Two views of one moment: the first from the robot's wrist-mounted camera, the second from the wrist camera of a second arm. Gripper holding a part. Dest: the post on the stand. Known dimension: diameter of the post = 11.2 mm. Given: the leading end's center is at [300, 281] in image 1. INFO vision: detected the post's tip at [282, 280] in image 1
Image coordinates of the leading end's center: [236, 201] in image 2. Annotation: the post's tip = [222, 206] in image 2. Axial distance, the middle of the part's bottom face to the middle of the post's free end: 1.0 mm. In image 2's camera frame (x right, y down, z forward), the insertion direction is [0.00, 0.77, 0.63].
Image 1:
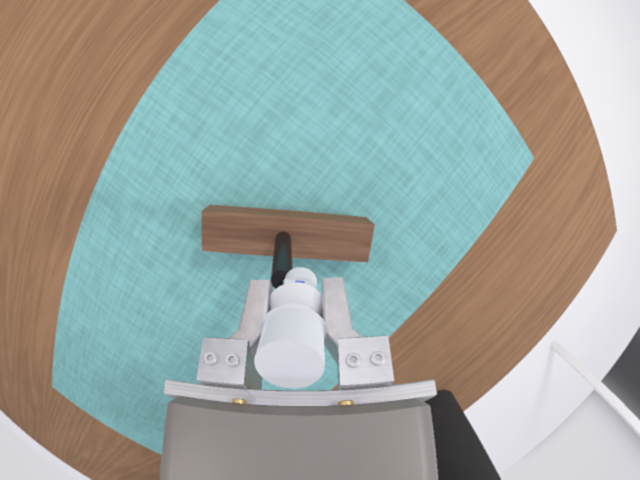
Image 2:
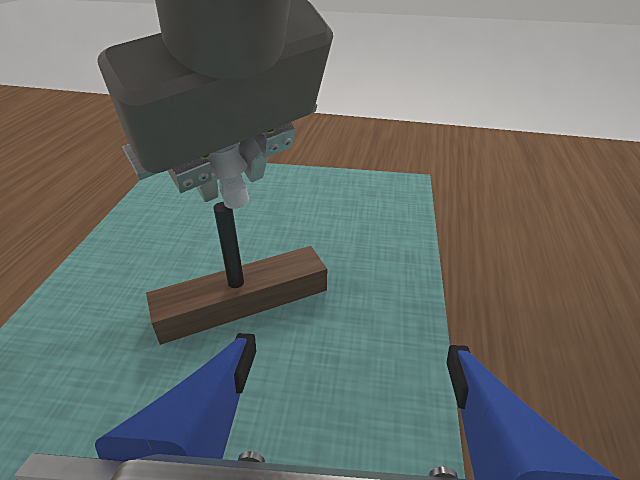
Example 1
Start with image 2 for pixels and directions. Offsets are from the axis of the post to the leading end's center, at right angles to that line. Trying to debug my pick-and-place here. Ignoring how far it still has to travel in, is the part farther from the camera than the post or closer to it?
Farther
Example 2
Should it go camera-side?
Yes.
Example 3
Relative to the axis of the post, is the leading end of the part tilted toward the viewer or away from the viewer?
away
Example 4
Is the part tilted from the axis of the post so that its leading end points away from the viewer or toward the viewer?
away
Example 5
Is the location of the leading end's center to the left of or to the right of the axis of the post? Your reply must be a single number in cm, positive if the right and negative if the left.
0.87
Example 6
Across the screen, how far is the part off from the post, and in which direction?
8.7 mm to the right
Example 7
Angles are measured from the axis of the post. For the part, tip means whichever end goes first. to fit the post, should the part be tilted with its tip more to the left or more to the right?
left
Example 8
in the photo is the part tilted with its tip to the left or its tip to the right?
right
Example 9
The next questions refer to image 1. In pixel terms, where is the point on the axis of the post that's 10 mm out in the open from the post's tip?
[281, 290]
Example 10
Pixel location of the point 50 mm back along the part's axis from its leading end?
[291, 351]
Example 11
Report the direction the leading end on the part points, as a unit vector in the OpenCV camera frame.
[0.01, -0.32, 0.95]
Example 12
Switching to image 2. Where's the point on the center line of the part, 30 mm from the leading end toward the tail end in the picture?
[224, 158]
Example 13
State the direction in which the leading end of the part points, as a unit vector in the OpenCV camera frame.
[0.10, 0.73, 0.68]
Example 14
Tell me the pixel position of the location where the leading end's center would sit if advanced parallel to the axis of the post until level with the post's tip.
[236, 202]
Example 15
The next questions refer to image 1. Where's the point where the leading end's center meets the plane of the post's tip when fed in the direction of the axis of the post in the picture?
[300, 280]
